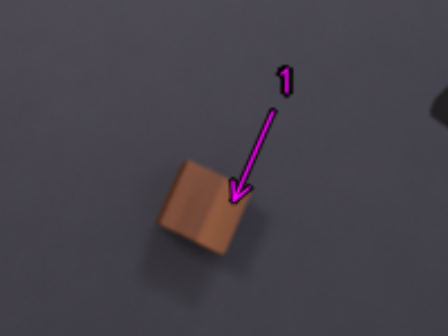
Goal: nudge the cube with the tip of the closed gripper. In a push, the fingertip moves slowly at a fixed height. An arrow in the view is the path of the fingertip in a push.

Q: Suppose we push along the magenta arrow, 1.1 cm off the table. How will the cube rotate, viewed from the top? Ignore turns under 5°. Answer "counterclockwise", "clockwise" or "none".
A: clockwise
